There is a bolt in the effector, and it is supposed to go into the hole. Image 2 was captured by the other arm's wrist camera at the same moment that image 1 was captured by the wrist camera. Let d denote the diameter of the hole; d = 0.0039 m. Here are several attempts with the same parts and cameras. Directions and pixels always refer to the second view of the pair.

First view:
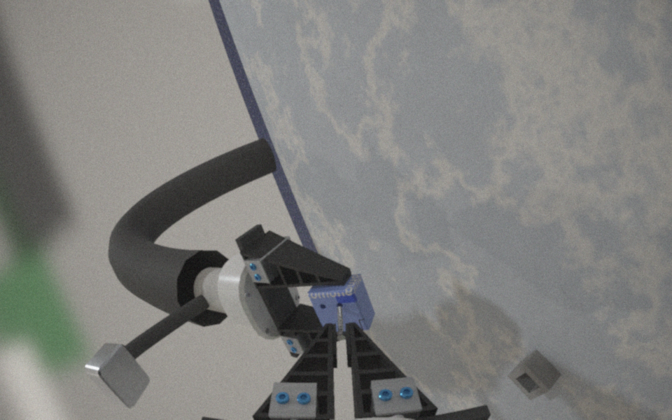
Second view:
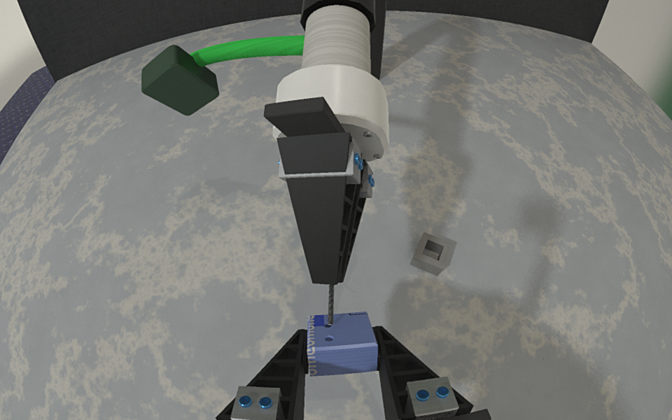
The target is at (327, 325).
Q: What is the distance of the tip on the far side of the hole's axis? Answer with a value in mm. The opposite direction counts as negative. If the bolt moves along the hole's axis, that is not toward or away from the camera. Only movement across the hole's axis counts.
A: -0.4

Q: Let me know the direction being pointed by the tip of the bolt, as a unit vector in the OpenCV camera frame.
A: [-0.03, 0.99, -0.13]

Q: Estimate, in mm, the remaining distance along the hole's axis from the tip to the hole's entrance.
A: 0.6 mm

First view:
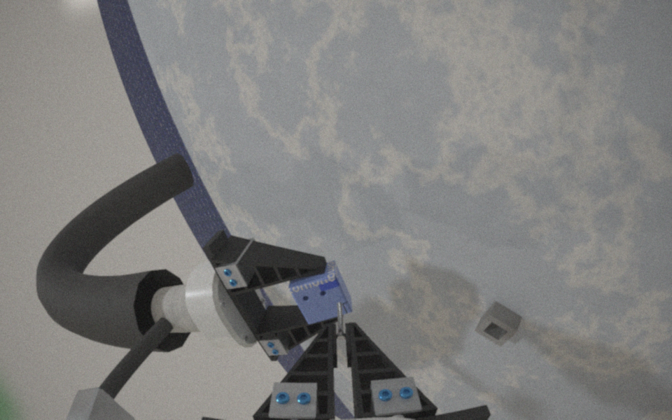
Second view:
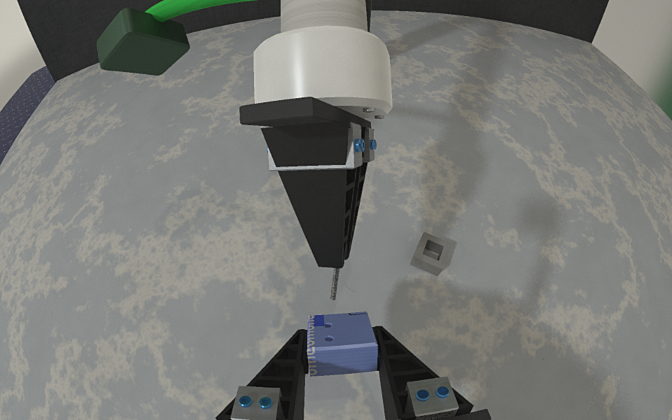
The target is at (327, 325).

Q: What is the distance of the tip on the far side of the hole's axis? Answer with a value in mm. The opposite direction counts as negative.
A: 9.2

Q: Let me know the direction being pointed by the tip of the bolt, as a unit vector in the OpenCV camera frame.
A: [-0.12, 0.96, 0.25]

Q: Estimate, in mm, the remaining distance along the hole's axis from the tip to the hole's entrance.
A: 10.1 mm

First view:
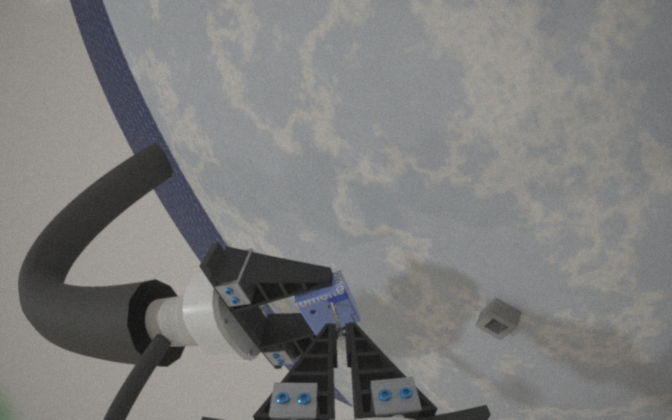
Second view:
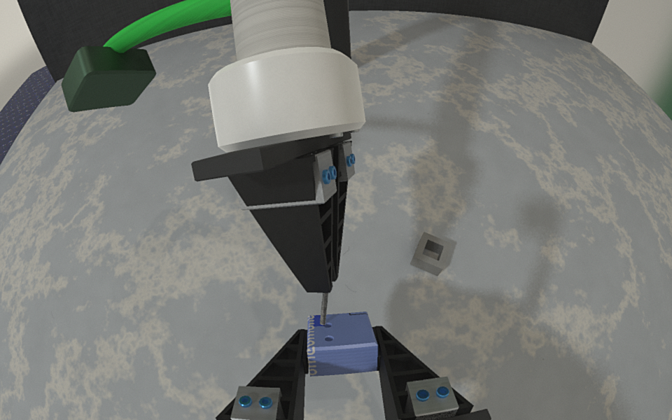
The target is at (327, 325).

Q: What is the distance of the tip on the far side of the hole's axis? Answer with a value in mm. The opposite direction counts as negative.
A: 1.1

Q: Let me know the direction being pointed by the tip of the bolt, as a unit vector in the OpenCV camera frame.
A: [-0.09, 0.99, 0.14]

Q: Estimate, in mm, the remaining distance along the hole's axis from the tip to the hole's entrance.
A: 0.4 mm

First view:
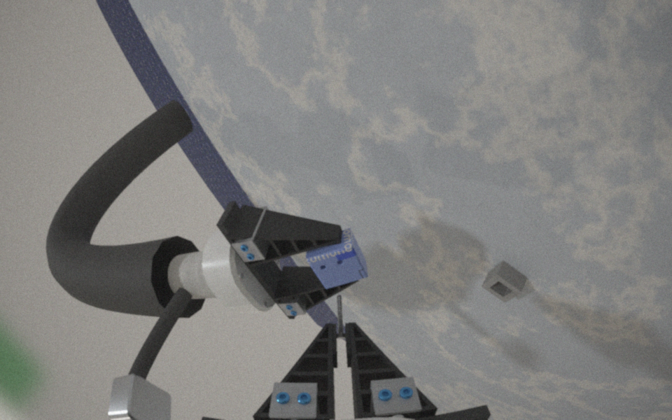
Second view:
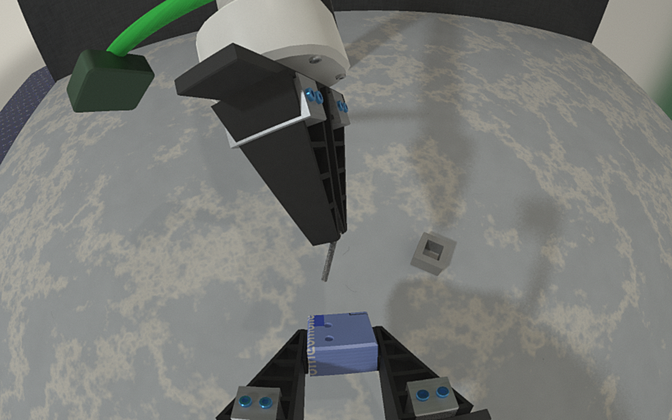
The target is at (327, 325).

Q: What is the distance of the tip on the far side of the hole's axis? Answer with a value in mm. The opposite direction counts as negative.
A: -1.8

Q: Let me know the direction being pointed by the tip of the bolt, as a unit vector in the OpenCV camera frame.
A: [-0.23, 0.93, 0.28]

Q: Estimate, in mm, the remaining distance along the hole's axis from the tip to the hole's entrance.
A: 26.5 mm
